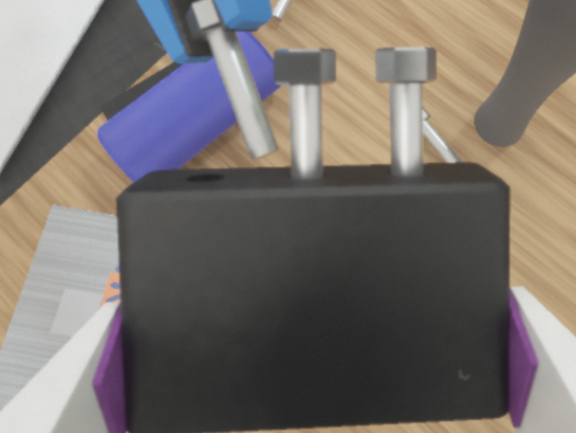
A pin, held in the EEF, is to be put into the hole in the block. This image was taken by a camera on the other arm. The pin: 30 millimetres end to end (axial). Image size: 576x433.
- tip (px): (265, 155)
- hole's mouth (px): (205, 177)
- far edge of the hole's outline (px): (206, 174)
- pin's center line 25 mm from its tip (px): (219, 28)
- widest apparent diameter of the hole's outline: 38 px
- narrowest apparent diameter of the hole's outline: 8 px
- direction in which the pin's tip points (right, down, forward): [0.36, 0.92, -0.14]
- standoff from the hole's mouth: 2 mm
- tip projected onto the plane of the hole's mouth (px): (265, 166)
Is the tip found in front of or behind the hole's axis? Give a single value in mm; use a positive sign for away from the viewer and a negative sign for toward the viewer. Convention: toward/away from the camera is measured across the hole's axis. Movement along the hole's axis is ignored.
7
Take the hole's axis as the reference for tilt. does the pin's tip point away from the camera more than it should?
no
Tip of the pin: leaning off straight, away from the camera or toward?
Toward
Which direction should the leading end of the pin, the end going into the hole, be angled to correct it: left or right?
left
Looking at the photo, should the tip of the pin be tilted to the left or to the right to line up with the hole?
To the left.
